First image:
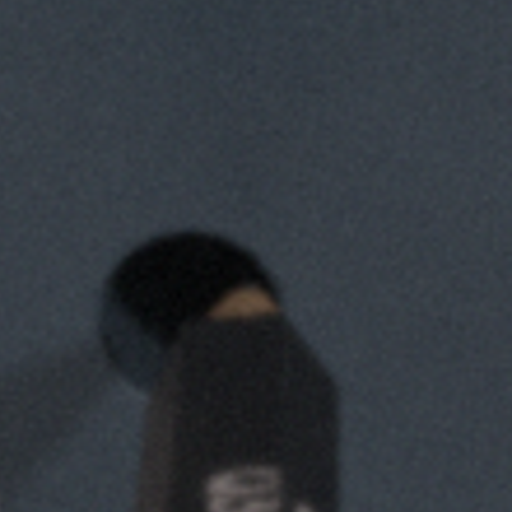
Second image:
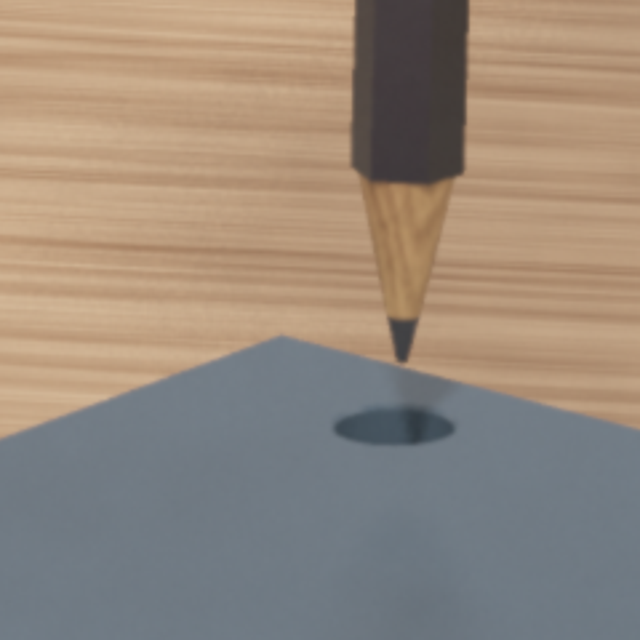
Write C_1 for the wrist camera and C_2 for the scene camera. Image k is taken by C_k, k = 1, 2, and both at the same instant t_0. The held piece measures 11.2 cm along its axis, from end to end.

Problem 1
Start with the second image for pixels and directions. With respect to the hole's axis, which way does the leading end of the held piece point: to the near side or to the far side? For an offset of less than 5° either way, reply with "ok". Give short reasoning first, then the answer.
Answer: Leading end at (402, 361)
20 mm back along its center line: (408, 113)
If it were straight, that would be at (403, 114)
The difference has a component of 1.2 px to the far side
At about 3.69 px/mm, that's 1.2 / 3.69 = 0.3 mm
Its tail end leans asin(0.3 / 20) = 1° that way, so its leading end points to the near side
Answer: ok
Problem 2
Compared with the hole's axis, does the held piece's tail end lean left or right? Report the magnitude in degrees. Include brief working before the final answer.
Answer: Leading end at (402, 361)
20 mm back along its center line: (408, 113)
If it were straight, that would be at (403, 114)
The difference has a component of 4.9 px right
At about 13.08 px/mm, that's 4.9 / 13.08 = 0.4 mm
Its tail end leans asin(0.4 / 20) = 1° that way, so its leading end points left
Answer: right, 1°
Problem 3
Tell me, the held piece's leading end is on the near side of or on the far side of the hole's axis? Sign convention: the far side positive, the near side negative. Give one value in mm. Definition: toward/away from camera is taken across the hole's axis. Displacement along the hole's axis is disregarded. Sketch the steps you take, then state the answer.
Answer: The second image: leading end at (402, 361), hole at (394, 424)
The first image: leading end at (249, 291), hole at (189, 321)
Let g be the gap along the axis, d the offset away from the second image's camera, and s the offset to the right in the second image
s ≈ 0.5 mm
In the second image it looks 4.9 mm out along the axis: 0.94 g + 0.33 d = 4.9
In the first image it looks 2.9 mm across the axis (right is positive): -0.68 d - 0.73 s = 2.9
Solving: g = 6.9 mm, d = -4.8 mm
Answer: -4.8
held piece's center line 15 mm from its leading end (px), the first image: (243, 390)
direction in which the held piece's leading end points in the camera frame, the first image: [0.06, -0.26, 0.96]
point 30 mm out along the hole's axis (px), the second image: (397, 57)
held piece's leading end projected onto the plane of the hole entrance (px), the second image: (401, 445)
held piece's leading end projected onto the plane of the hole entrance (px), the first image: (248, 250)
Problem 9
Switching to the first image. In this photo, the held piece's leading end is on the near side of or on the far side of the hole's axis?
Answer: near side
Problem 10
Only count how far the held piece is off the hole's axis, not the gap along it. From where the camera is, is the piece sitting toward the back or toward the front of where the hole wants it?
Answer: front
